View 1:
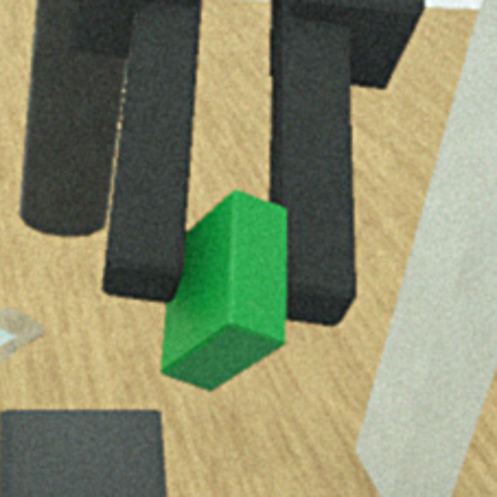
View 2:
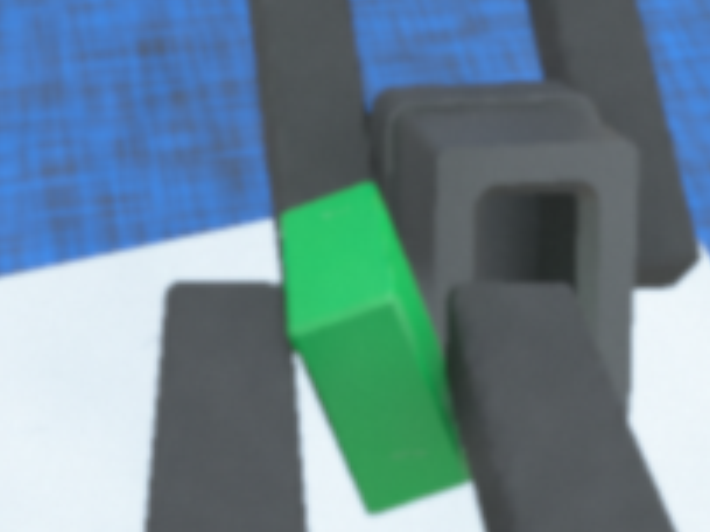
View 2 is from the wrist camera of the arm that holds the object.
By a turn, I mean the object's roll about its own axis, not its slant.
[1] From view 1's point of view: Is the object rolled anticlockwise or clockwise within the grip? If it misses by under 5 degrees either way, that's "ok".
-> clockwise
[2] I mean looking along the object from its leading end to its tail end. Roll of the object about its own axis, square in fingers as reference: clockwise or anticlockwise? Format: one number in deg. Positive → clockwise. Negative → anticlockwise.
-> 22
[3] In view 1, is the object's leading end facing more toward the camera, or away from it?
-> toward
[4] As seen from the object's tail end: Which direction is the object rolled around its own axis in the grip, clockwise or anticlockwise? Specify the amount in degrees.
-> anticlockwise, 22 degrees
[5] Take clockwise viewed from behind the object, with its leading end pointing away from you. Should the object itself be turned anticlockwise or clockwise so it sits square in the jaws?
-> clockwise
